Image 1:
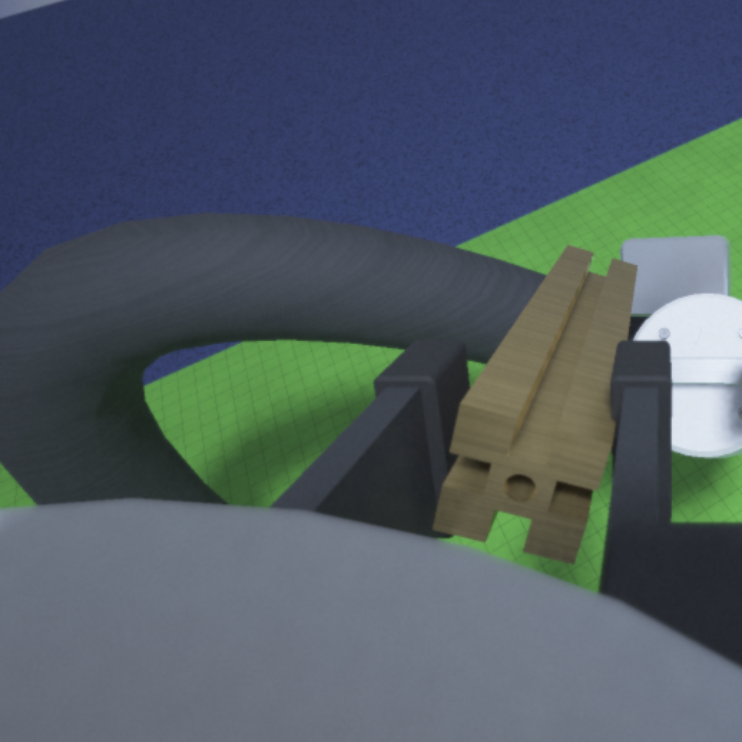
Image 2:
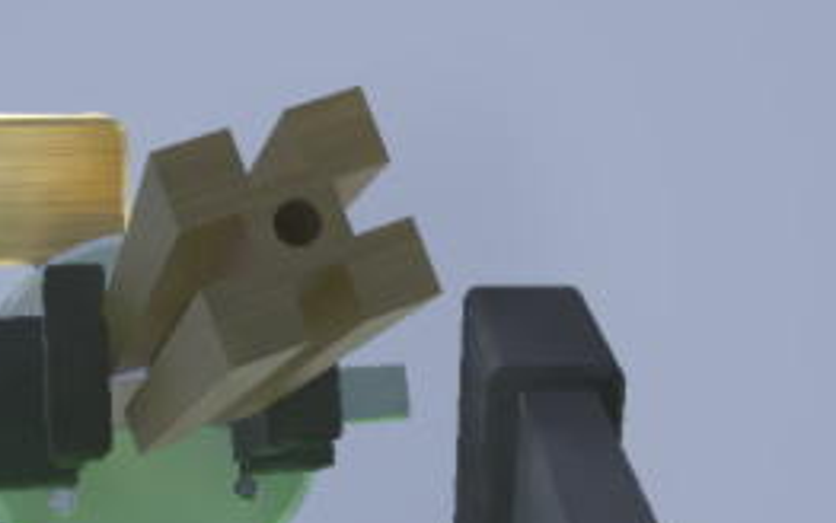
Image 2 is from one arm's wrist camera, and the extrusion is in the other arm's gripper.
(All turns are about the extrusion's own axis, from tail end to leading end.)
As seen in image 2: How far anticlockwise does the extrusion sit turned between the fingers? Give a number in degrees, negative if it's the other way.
17
